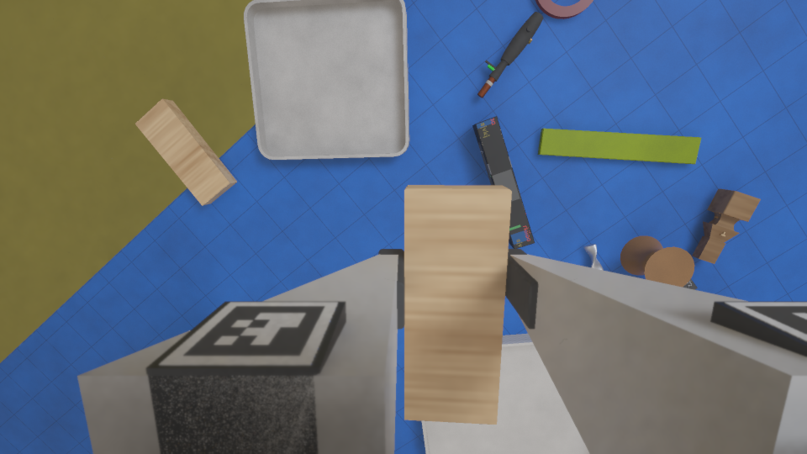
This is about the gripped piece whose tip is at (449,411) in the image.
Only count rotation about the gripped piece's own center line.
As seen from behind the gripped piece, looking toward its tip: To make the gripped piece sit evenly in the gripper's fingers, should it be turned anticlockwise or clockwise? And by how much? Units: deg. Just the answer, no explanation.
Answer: 4 deg anticlockwise
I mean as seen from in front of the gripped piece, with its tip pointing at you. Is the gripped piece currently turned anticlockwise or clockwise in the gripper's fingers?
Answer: Anticlockwise
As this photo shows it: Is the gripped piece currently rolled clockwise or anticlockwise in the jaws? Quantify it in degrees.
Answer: 4 deg clockwise
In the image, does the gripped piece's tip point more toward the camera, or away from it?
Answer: Away
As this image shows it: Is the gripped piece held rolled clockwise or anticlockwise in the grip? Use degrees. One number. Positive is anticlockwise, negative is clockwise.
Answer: -4
